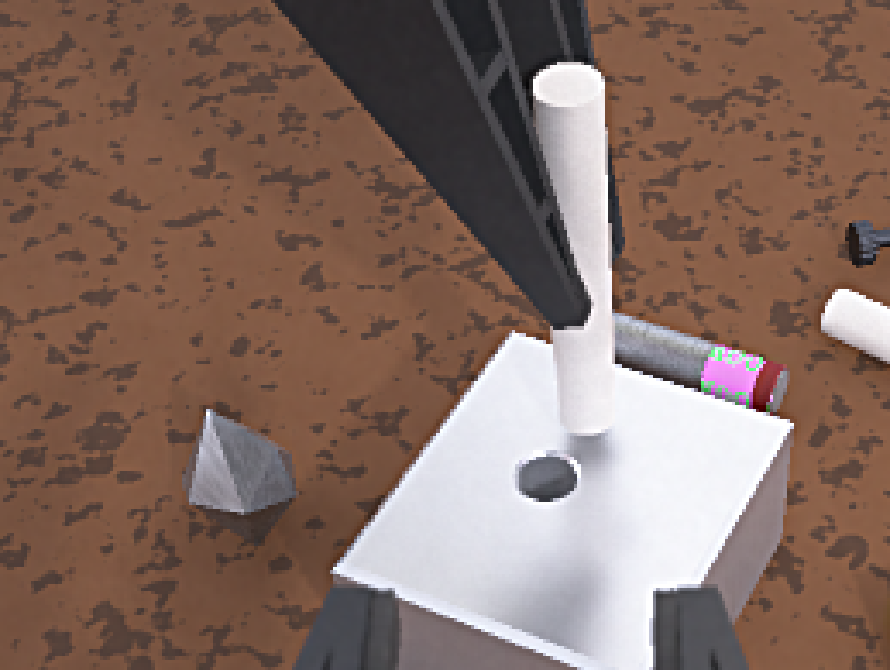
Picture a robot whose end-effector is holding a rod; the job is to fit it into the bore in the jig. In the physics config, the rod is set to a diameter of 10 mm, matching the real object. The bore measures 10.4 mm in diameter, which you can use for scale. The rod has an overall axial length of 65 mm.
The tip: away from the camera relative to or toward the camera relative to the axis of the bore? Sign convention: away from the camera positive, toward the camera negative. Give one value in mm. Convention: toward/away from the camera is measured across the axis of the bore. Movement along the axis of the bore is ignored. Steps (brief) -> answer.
Tip at (587, 414), bore at (546, 475)
Gap along the axis ≈ 4.5 mm
Pushed straight in, it lands at (588, 432)
Its miss has a component of 40.3 px away from the camera
Scale that way ≈ 4.25 px/mm
Offset = 40.3 / 4.25 = 9.5 mm
So: 9.5
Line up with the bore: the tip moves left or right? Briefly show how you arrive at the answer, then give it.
Tip at (587, 414), bore at (546, 475)
Gap along the axis ≈ 4.5 mm
Pushed straight in, it lands at (588, 432)
Its miss has a component of 44.5 px right
Scale that way ≈ 5.75 px/mm
Offset = 44.5 / 5.75 = 7.7 mm
So: left
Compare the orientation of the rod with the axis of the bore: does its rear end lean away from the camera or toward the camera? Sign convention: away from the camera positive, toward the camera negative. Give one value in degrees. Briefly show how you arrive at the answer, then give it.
If it were straight, the rod would be seen about 44° from end-on
It's seen about 44° from end-on
Its rear end leans 44 - 44 = 0°
So: 0
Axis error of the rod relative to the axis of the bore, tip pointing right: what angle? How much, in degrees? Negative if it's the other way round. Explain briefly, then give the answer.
Tip at (587, 414)
50 mm back along its center line: (573, 172)
If it were straight, that would be at (573, 172)
The difference has a component of 0.0 px right
At about 6.82 px/mm, that's 0.0 / 6.82 = 0.0 mm
Its rear end leans asin(0.0 / 50) = 0° that way
So: 0
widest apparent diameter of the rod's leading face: 57 px
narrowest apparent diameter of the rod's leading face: 42 px
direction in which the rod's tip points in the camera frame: [0.04, 0.56, 0.83]
